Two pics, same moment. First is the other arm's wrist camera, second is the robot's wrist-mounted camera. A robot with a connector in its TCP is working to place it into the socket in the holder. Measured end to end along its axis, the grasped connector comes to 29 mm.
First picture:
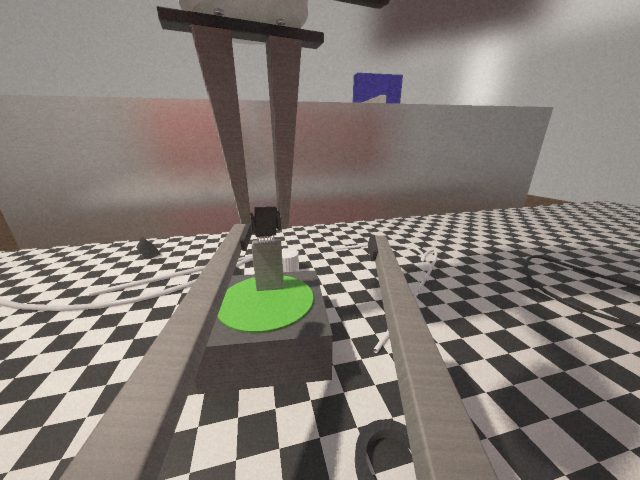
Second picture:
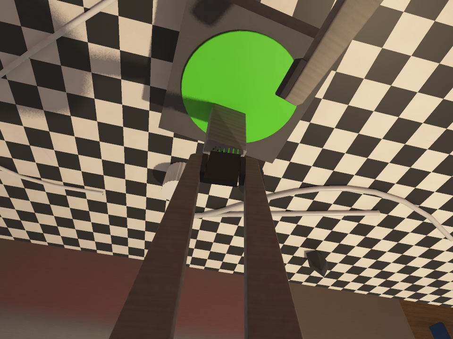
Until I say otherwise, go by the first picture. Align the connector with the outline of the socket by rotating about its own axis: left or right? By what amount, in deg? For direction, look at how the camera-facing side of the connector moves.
15.9° left

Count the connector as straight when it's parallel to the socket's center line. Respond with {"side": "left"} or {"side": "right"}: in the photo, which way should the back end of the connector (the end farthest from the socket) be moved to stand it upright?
{"side": "left"}

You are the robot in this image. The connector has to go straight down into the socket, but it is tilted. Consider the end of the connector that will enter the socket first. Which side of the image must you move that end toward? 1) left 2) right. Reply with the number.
2

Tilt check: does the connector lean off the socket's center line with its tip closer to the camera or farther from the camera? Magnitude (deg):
1.5° farther

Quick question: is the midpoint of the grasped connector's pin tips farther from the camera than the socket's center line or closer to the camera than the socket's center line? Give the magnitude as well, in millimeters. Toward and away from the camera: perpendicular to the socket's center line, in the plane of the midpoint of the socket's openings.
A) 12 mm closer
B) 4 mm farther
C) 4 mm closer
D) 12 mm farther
C

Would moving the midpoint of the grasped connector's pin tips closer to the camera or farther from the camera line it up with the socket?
Farther
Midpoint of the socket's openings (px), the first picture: (266, 241)
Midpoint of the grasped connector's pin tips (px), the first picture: (265, 242)
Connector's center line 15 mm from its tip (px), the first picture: (265, 224)
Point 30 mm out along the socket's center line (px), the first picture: (263, 205)
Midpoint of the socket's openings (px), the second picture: (224, 152)
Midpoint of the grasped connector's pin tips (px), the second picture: (226, 148)
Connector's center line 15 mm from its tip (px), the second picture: (223, 164)
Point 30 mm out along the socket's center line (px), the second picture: (221, 190)
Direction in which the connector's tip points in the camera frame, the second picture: [0.11, -0.63, 0.77]
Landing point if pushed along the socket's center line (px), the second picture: (226, 147)
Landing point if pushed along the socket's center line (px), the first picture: (265, 243)
